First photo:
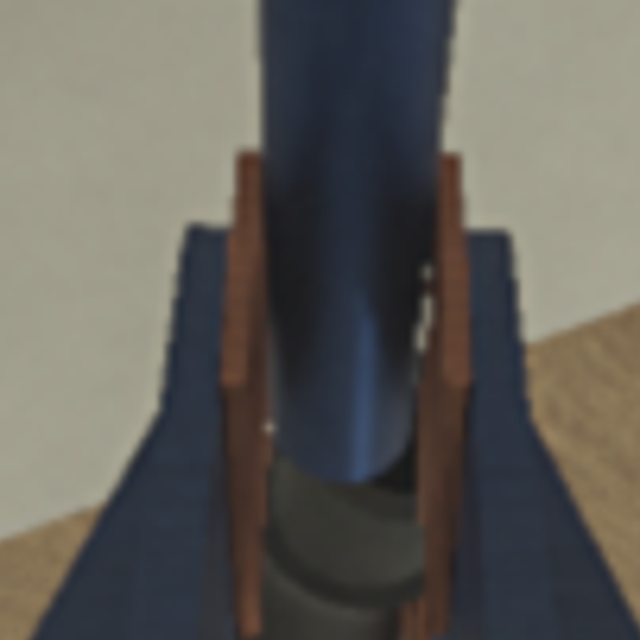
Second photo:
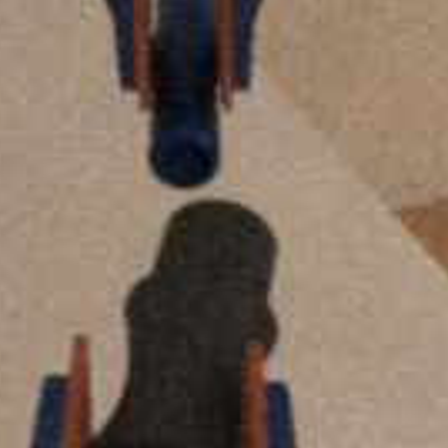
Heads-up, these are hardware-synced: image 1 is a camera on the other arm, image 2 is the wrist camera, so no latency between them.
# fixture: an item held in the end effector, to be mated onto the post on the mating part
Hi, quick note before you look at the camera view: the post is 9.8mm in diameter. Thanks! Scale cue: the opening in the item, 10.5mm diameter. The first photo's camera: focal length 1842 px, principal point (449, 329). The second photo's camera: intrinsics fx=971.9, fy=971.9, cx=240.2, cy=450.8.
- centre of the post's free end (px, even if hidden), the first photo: (341, 426)
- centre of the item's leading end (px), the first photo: (402, 429)
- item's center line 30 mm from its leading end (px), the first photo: (327, 561)
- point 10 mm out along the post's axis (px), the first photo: (338, 488)
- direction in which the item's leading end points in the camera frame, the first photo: [0.25, -0.44, -0.86]
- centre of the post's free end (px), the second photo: (184, 164)
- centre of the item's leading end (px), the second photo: (220, 243)
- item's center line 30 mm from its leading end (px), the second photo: (176, 423)
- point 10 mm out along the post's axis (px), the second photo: (183, 211)
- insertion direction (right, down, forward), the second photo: [-0.03, -0.78, 0.63]
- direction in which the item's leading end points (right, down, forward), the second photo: [0.15, -0.80, 0.58]
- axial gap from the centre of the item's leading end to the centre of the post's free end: 10.0 mm
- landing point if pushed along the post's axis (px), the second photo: (219, 196)
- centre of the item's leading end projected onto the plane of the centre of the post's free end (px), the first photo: (408, 364)
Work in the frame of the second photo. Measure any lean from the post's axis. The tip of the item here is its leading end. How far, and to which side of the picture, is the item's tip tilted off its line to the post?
10.3° to the right
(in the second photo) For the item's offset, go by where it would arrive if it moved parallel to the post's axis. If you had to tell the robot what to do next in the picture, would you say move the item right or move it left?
I'd say move it left.
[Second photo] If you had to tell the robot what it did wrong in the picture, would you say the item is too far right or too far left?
I'd say it's too far right.
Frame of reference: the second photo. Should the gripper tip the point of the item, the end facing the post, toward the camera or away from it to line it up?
Away from it
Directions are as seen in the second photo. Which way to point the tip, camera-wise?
Away from the camera.
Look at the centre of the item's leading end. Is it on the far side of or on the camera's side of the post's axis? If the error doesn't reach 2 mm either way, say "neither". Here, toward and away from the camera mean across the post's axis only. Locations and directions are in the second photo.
far side
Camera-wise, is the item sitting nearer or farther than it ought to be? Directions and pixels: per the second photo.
farther
